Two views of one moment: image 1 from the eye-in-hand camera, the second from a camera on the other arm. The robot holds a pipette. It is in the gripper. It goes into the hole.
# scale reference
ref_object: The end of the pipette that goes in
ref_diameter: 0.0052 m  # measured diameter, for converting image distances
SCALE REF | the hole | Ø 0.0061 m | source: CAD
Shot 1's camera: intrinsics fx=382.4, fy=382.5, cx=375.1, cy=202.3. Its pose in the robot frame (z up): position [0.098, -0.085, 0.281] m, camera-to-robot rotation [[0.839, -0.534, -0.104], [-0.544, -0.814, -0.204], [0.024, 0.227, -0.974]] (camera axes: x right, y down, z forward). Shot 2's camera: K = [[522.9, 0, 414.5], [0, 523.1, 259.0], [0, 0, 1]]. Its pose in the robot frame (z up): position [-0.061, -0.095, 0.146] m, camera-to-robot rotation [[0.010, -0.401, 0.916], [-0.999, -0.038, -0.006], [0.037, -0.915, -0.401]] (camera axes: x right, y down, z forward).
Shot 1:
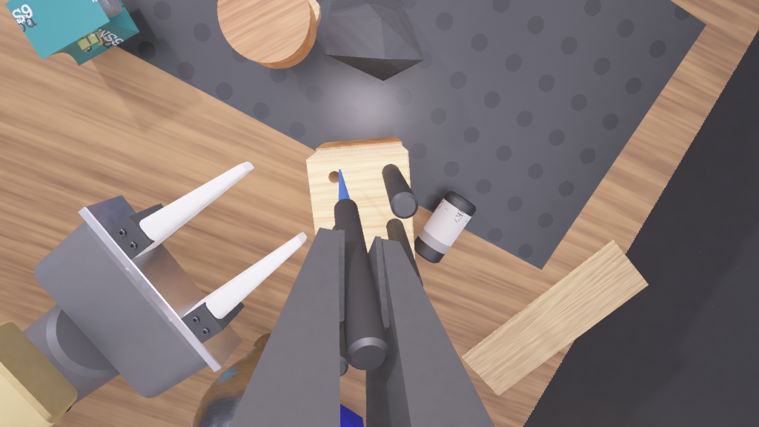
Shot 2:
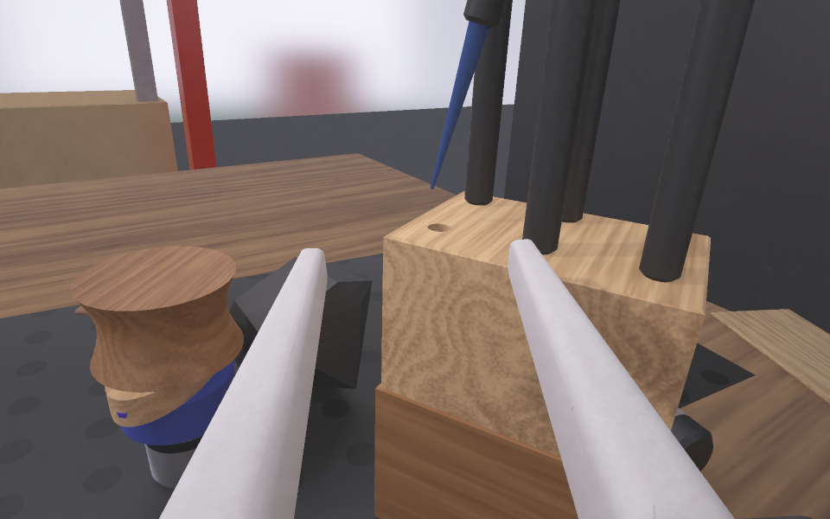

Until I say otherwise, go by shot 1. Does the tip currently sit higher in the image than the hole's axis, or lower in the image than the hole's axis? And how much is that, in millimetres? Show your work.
Tip at (339, 170), hole at (334, 177)
Gap along the axis ≈ 9.0 mm
Pushed straight in, it lands at (341, 167)
Its miss has a component of 9.8 px toward the top of the picture
Scale that way ≈ 2.06 px/mm
Offset = 9.8 / 2.06 = 4.8 mm
Answer: 4.8 mm higher

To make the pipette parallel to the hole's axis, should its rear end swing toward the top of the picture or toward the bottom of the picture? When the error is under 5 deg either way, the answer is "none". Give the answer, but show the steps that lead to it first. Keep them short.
Tip at (339, 170)
50 mm back along its center line: (347, 218)
If it were straight, that would be at (329, 191)
The difference has a component of 27.9 px toward the bottom of the picture
At about 2.91 px/mm, that's 27.9 / 2.91 = 9.6 mm
Its rear end leans asin(9.6 / 50) = 11° that way, so its tip points toward the top of the picture
Answer: up

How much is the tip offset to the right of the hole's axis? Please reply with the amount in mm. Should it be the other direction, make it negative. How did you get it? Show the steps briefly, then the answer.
Tip at (339, 170), hole at (334, 177)
Gap along the axis ≈ 9.0 mm
Pushed straight in, it lands at (341, 167)
Its miss has a component of 6.5 px to the right
Scale that way ≈ 2.08 px/mm
Offset = 6.5 / 2.08 = 3.1 mm
Answer: +3.1
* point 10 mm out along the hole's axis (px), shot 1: (333, 180)
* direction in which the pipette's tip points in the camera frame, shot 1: [-0.13, -0.41, 0.90]
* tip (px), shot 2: (431, 188)
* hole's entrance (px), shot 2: (439, 227)
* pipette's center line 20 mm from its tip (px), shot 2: (453, 114)
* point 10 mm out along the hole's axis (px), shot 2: (441, 191)
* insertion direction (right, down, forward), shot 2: [-0.04, 0.92, 0.40]
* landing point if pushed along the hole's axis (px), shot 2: (430, 220)

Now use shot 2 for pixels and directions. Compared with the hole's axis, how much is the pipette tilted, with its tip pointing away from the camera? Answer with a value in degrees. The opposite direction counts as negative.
0

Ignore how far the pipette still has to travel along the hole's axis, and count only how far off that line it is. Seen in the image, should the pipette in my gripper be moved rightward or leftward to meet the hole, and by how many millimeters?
Rightward, 2.5 mm

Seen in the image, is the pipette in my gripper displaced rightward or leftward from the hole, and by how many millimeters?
Leftward, 2.5 mm
